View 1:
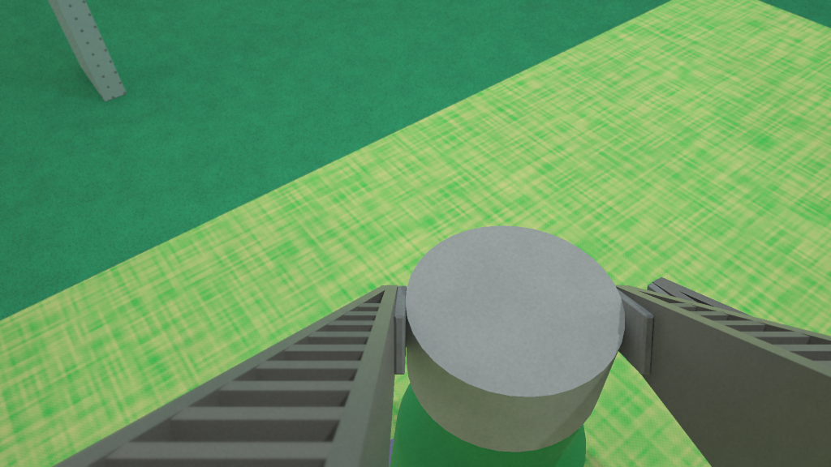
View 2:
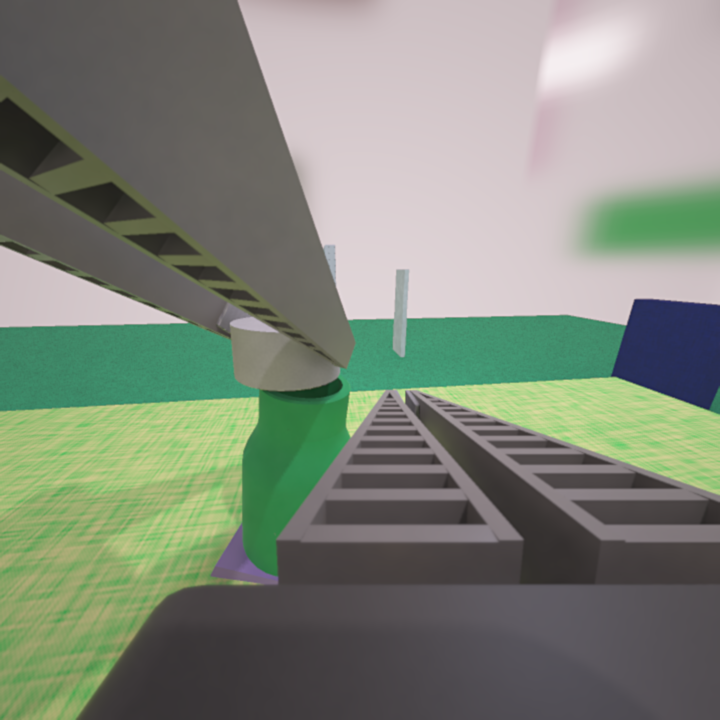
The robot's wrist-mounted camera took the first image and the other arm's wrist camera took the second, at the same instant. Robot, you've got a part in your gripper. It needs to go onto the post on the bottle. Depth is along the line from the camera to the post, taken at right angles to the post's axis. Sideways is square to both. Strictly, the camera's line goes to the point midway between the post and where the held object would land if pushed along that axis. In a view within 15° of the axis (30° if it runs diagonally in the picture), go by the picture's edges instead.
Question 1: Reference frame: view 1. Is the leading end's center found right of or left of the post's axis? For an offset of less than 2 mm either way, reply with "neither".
left
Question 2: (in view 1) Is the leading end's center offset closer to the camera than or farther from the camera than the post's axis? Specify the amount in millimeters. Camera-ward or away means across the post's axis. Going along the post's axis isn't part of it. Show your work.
View 1: leading end at (502, 360), post at (519, 353)
View 2: leading end at (289, 371), post at (306, 381)
Let g be the gap along the axis, d the offset away from view 1's camera, and s the offset to the right in view 1
s ≈ -3.4 mm
In view 1 it looks -3.2 mm out along the axis: 0.61 g + 0.79 d + 0.01 s = -3.2
In view 2 it looks 4.0 mm out along the axis: 0.92 g + 0.2 d - 0.35 s = 4.0
Solving: g = 4.7 mm, d = -7.7 mm
=> 7.7 mm closer
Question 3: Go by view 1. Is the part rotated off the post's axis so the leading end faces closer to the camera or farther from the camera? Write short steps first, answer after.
If it were straight, the part would be seen about 36° from end-on
It's seen about 34° from end-on
Its tail end leans 36 - 34 = 2° closer to the camera, so its leading end points farther from the camera
=> farther
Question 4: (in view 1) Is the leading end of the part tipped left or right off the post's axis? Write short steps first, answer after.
Leading end at (502, 360)
20 mm back along its center line: (511, 309)
If it were straight, that would be at (520, 309)
The difference has a component of 8.0 px left
At about 4.57 px/mm, that's 8.0 / 4.57 = 1.8 mm
Its tail end leans asin(1.8 / 20) = 5° that way, so its leading end points right
=> right
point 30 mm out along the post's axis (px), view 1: (548, 276)
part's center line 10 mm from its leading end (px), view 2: (288, 351)
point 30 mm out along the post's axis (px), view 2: (311, 320)
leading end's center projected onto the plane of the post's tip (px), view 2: (288, 381)
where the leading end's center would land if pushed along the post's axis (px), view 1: (499, 370)
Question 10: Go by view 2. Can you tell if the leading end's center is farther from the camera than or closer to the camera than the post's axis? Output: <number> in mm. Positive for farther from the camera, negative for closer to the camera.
-0.5
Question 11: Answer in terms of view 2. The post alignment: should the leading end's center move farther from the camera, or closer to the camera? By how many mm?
0.5 mm farther
